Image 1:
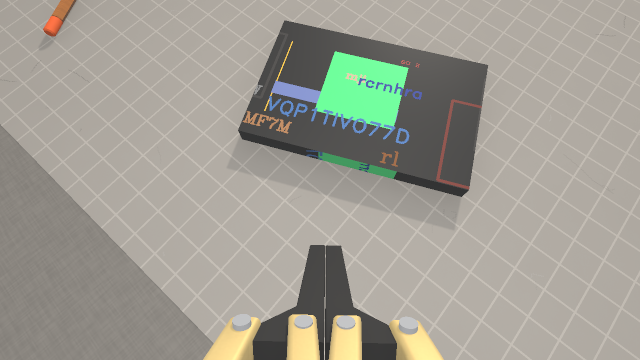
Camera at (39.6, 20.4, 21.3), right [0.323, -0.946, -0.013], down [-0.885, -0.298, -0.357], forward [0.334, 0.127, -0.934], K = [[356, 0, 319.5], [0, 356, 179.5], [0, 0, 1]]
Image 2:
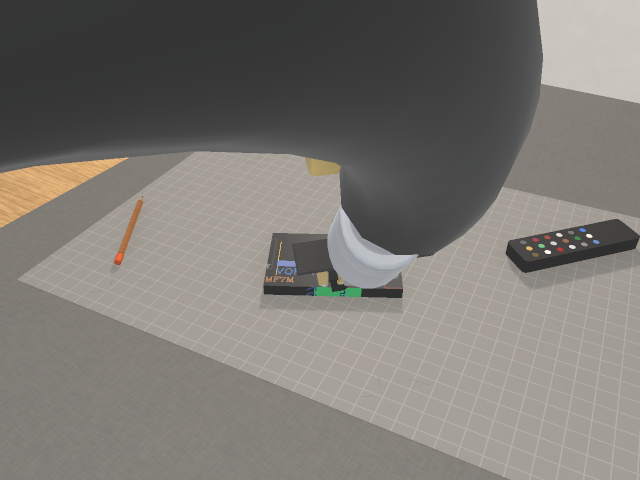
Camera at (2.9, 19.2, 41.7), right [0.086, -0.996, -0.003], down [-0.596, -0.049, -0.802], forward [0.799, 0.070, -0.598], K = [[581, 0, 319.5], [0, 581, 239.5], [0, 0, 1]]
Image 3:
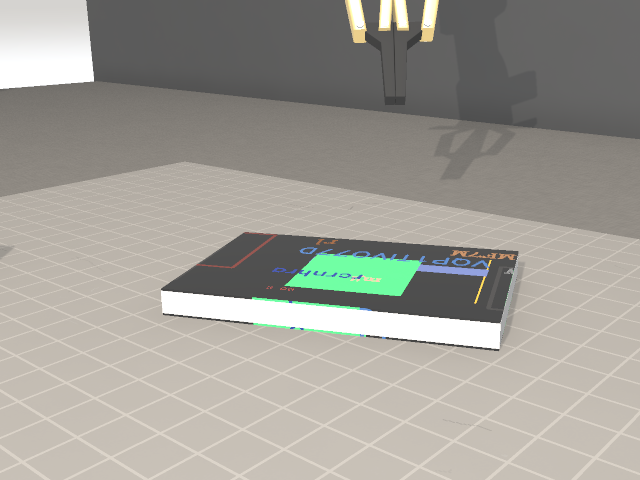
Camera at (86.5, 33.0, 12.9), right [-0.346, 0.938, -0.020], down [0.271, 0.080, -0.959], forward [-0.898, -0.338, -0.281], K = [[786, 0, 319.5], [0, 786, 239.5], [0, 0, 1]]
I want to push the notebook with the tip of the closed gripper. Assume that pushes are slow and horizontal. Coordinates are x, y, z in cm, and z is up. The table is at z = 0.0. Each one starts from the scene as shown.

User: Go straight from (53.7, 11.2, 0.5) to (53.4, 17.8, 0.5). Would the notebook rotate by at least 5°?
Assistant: No

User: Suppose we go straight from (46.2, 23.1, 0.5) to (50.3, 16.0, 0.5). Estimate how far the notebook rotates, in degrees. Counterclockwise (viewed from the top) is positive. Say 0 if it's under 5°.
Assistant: 11

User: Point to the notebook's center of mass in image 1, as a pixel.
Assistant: (366, 101)

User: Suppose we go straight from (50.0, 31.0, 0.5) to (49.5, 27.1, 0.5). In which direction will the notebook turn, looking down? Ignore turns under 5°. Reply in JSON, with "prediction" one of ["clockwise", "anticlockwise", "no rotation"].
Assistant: {"prediction": "anticlockwise"}

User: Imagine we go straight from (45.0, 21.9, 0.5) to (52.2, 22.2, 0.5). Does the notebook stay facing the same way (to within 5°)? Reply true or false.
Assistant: true

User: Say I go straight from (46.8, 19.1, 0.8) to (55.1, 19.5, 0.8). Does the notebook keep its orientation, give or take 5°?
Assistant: No

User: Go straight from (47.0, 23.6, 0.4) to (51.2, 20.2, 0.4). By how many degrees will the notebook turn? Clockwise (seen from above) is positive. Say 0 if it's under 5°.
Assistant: -20

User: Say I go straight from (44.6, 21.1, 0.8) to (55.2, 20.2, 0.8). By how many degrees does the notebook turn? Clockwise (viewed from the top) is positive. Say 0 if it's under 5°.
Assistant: -31

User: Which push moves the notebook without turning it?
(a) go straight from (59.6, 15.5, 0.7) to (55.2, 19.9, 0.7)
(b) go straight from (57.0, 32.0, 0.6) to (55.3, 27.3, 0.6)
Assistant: (b)

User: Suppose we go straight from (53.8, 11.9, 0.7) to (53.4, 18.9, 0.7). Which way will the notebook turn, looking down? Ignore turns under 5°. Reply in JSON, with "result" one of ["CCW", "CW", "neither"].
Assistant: {"result": "neither"}

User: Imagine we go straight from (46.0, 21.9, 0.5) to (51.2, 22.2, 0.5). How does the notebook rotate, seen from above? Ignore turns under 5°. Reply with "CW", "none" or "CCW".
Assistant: none

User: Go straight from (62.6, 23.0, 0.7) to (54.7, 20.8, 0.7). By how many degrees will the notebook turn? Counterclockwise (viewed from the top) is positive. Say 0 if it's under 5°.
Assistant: -13
